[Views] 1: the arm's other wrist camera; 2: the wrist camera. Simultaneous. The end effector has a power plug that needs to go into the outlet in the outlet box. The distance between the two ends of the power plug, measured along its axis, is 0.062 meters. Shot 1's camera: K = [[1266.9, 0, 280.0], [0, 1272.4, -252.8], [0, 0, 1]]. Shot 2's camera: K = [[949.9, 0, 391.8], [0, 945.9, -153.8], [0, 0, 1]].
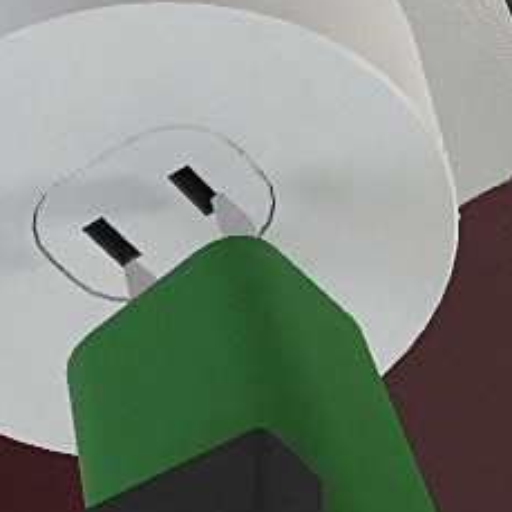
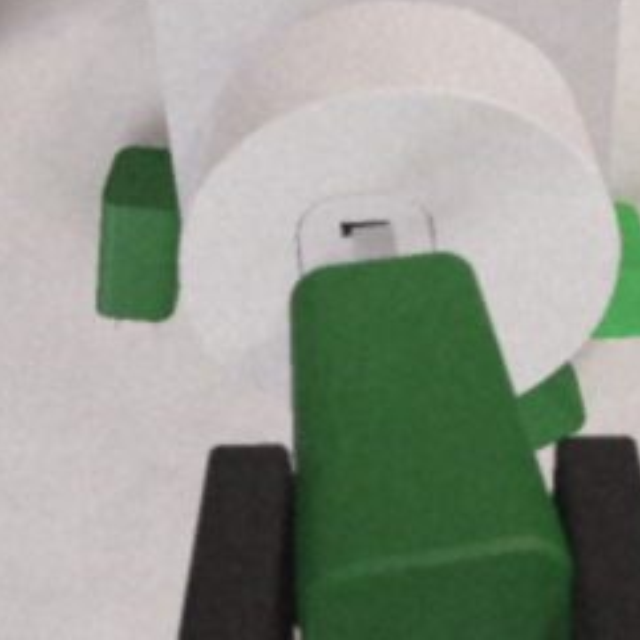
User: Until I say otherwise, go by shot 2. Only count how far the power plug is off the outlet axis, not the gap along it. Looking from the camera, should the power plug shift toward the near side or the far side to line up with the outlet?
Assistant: Far side
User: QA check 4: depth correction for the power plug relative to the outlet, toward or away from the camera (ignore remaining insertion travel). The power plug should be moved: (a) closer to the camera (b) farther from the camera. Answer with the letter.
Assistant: b
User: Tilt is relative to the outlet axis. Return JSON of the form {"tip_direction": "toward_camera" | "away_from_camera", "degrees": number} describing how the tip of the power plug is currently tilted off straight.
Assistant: {"tip_direction": "away_from_camera", "degrees": 10}
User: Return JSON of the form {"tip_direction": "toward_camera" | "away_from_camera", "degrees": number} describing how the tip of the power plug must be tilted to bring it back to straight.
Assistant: {"tip_direction": "toward_camera", "degrees": 10}
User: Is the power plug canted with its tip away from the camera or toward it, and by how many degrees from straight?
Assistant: Tip away from the camera, 10°
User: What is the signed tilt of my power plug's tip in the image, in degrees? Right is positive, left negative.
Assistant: -5°
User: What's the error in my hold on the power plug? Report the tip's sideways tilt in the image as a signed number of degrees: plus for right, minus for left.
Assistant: -5°
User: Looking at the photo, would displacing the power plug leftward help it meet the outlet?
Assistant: Yes
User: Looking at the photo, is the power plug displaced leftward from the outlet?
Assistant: No
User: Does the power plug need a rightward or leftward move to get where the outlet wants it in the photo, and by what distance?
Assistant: Leftward, 1.2 mm
